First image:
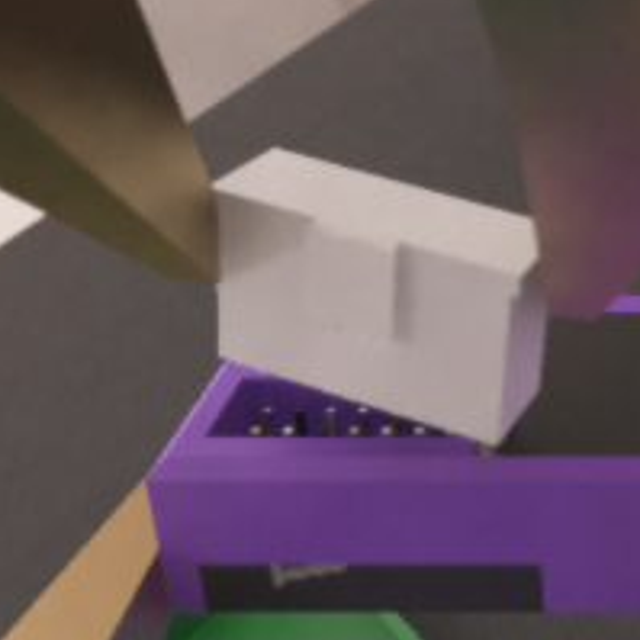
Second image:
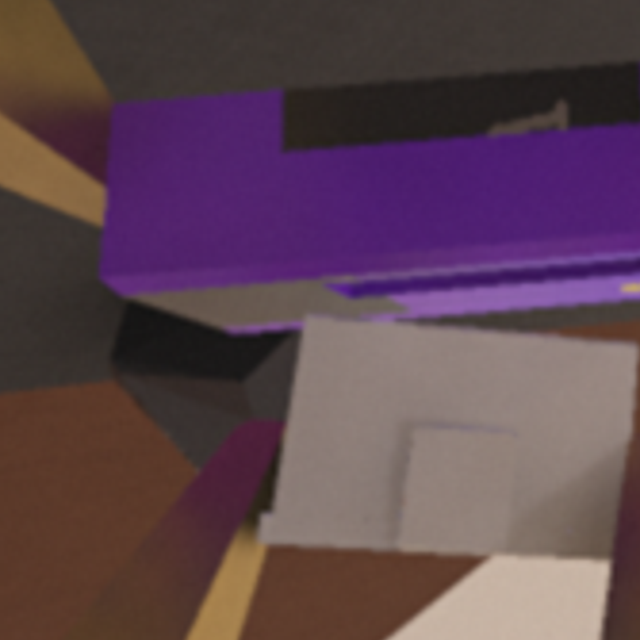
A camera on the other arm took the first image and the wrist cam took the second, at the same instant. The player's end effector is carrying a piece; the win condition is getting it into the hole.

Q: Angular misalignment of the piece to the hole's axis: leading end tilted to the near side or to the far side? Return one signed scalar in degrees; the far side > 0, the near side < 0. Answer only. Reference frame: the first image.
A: 3
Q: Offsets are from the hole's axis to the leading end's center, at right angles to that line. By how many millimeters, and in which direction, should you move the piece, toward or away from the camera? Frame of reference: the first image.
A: 2.6 mm away from the camera
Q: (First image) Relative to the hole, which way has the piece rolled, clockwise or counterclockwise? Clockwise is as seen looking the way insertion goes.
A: clockwise
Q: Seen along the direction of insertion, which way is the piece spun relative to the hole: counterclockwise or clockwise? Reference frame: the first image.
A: It's spun clockwise.
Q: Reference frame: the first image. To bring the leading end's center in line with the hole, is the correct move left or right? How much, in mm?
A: 0.9 mm left
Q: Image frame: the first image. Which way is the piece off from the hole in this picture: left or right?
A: right
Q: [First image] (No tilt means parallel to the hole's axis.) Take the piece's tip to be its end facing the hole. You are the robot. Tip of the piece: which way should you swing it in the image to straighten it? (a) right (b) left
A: a
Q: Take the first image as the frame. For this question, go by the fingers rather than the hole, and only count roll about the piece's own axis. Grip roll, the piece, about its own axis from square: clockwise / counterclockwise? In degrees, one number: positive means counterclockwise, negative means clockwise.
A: -17
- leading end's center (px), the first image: [379, 376]
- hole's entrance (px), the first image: [372, 406]
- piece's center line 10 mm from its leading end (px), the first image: [384, 279]
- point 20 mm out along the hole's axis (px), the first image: [349, 211]
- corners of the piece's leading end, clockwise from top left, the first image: [218, 359], [277, 312], [538, 393], [496, 449]
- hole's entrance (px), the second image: [495, 278]
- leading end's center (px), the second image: [471, 333]
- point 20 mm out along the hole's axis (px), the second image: [500, 524]
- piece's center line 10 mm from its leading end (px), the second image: [456, 458]
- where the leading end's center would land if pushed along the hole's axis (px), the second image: [470, 276]
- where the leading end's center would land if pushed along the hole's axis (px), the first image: [384, 421]
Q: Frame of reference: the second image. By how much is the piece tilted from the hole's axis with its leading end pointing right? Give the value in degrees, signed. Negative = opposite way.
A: 8
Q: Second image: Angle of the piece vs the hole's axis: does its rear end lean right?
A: no
